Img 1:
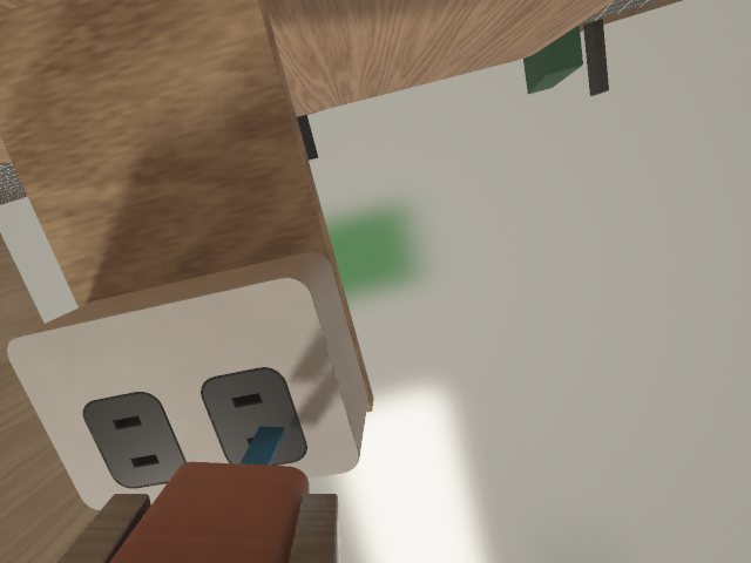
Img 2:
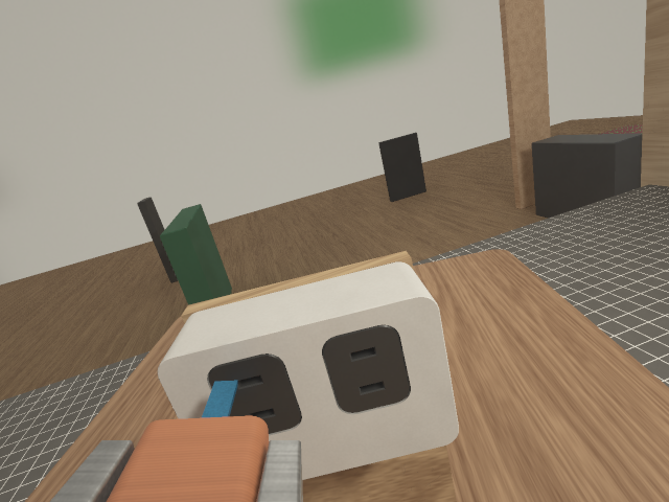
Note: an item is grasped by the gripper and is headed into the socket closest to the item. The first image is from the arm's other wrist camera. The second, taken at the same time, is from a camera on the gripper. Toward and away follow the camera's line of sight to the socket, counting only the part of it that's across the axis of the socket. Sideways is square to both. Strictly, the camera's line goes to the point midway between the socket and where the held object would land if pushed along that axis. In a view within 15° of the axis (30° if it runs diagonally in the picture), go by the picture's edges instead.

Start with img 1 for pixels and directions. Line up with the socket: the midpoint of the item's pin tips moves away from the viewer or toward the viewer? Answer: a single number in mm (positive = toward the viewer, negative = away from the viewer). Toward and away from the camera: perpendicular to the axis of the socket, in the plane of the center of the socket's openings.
1.0
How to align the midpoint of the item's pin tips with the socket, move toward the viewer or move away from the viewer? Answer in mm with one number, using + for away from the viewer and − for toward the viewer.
-1.0
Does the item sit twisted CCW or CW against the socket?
It sits twisted 14° CW.
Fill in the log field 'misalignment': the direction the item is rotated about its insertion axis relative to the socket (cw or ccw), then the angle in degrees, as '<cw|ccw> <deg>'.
cw 14
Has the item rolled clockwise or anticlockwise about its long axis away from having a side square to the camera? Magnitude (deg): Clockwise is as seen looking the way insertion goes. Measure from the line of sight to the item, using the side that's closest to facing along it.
anticlockwise, 24°
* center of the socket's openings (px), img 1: (254, 420)
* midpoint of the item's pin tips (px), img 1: (274, 449)
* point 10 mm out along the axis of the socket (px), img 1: (240, 445)
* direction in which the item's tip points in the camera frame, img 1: [0.06, -0.28, 0.96]
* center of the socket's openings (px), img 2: (255, 399)
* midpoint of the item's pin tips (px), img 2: (228, 400)
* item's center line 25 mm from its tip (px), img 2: (206, 478)
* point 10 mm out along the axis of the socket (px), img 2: (251, 423)
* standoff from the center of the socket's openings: 5.5 mm
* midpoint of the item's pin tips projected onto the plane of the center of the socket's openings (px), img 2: (232, 387)
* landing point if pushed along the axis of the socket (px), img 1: (280, 436)
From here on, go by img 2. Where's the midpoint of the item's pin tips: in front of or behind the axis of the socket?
in front
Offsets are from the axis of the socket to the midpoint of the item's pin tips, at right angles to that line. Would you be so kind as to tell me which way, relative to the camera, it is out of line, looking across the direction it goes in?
Toward the camera
